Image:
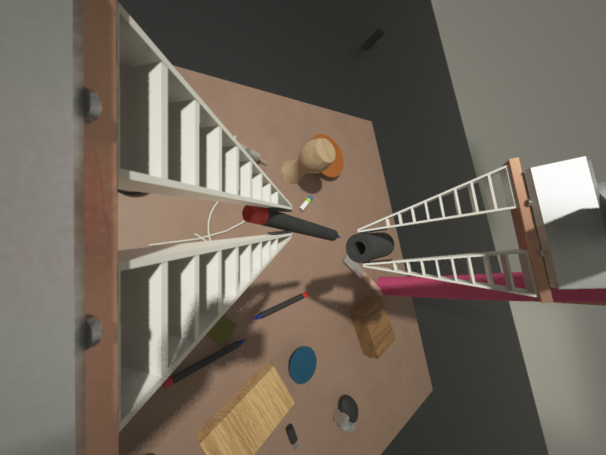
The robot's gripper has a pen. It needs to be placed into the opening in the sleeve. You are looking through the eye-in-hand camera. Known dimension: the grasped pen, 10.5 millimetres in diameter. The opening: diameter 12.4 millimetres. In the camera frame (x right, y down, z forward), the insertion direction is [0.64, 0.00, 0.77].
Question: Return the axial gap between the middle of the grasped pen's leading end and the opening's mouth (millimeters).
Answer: 1.0 mm
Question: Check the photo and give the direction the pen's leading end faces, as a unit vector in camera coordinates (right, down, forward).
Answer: [0.54, 0.15, 0.83]
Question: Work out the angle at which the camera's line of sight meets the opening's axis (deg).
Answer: 27.0°
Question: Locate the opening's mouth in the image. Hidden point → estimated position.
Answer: (358, 248)
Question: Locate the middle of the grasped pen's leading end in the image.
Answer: (340, 237)
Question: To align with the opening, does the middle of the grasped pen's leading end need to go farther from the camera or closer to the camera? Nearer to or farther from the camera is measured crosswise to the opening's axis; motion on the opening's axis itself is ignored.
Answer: closer
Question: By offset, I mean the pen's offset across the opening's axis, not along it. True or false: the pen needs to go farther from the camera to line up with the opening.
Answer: False
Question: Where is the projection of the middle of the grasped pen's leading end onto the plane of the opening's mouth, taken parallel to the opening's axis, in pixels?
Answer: (340, 237)
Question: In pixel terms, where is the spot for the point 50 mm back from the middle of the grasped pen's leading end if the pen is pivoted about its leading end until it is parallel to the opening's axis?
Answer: (307, 239)
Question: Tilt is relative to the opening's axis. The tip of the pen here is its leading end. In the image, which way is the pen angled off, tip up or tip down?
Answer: Tip down
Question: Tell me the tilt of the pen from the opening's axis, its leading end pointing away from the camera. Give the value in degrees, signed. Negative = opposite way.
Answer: +8.3
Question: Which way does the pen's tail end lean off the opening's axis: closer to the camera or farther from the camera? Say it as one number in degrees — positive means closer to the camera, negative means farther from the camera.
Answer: +8.3
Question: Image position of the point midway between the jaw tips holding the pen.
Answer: (288, 221)
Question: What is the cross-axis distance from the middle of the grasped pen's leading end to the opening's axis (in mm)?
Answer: 21.3 mm
